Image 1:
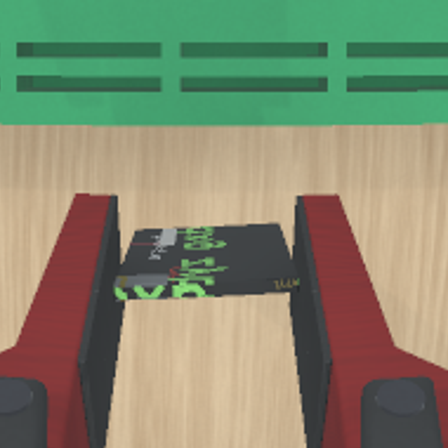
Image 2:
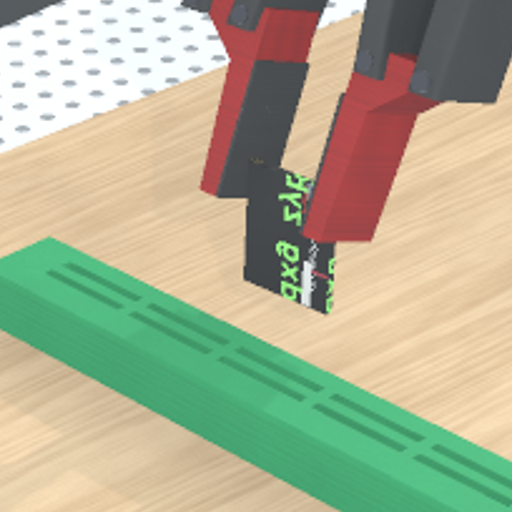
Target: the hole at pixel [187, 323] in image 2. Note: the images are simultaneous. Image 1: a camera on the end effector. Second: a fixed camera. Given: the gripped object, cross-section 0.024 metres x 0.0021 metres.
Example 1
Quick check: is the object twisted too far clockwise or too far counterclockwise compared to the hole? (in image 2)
counterclockwise
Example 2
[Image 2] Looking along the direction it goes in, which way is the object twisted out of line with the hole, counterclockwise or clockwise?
It's twisted 2.9° counterclockwise out of line.
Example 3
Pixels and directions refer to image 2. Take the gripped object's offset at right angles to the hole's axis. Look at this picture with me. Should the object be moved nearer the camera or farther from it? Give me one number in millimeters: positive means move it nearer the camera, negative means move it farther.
+13.4 mm
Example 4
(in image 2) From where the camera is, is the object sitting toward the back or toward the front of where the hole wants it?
back
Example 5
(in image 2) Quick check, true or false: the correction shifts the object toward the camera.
True
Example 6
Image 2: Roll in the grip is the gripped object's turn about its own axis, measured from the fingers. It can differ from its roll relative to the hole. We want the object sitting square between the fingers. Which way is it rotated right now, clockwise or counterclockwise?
Right now it's rotated counterclockwise, by 2.9°.
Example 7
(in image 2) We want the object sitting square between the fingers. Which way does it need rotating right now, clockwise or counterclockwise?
It needs rotating clockwise, by 2.9°.
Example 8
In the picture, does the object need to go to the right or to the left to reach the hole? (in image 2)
It needs to go to the left.
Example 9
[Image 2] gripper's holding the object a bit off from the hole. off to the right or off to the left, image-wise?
to the right
